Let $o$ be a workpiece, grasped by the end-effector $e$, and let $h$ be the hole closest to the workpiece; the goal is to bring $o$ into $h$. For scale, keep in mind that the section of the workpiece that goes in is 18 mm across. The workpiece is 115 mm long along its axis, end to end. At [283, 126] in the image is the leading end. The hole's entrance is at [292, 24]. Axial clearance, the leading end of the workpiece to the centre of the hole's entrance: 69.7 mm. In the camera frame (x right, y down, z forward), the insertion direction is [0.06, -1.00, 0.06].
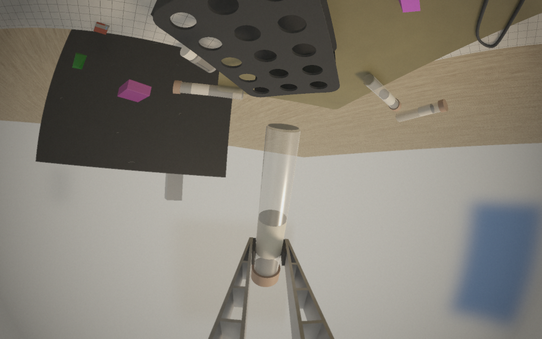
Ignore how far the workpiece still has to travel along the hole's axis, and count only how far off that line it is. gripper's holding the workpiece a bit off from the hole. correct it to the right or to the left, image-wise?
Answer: to the right
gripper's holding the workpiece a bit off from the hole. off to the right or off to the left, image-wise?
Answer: to the left
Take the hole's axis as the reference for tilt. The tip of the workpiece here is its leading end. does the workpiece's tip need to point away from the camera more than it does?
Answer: yes
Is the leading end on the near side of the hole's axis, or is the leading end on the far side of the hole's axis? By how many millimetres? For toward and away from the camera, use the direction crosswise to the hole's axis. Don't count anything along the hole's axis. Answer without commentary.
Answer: near side, 0.7 mm
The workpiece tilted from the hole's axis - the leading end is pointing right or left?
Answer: right
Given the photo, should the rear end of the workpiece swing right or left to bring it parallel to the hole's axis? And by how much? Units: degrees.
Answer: right, 4°
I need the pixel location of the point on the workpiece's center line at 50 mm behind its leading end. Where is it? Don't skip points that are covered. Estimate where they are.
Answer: [273, 208]
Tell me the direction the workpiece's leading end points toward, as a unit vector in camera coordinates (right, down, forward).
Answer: [0.09, -0.92, -0.38]
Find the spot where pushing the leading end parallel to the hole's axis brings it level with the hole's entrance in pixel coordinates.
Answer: [286, 23]
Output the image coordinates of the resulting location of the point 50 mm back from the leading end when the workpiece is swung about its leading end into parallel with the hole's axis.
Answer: [278, 223]
